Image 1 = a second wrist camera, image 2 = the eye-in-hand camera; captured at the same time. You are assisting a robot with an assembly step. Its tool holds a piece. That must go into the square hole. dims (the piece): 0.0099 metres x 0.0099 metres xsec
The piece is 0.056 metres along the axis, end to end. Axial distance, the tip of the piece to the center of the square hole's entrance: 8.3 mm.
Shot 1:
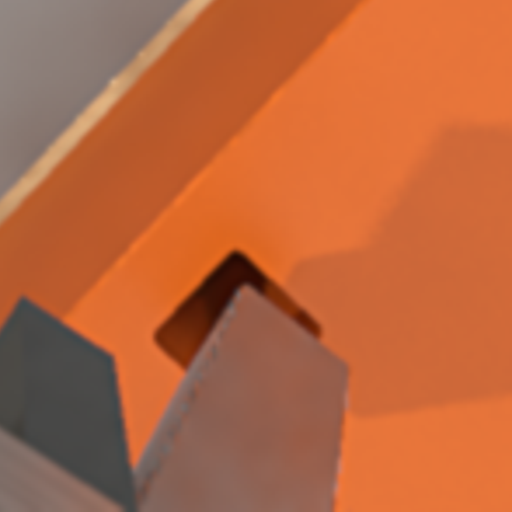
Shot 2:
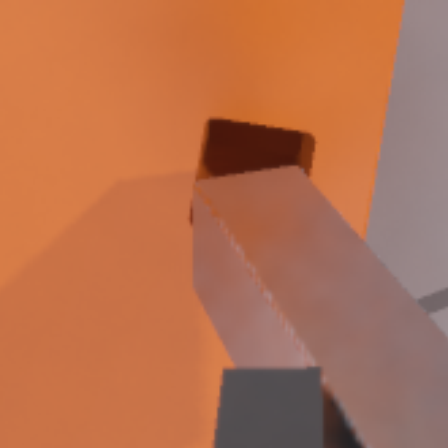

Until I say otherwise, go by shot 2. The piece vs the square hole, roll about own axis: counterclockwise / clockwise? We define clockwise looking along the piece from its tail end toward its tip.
Counterclockwise
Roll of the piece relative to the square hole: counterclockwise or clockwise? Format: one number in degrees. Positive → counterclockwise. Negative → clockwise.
+10
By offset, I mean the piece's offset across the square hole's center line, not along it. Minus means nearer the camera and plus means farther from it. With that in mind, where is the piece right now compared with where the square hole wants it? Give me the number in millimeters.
+0.9 mm
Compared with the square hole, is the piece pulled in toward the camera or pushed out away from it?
Pushed out
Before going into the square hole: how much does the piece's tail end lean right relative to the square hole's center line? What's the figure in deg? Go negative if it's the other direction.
+20
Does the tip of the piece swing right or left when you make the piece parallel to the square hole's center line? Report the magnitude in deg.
Right, 20°
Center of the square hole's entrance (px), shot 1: (238, 334)
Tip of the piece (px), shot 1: (263, 377)
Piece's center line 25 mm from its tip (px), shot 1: (227, 486)
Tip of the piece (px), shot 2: (246, 226)
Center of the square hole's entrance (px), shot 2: (252, 180)
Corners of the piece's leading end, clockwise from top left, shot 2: (191, 179), (299, 163), (299, 271), (192, 291)
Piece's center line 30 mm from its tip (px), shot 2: (381, 422)
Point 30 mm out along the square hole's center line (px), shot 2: (234, 344)
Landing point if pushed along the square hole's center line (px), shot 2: (250, 189)
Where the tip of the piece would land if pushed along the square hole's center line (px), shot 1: (245, 327)
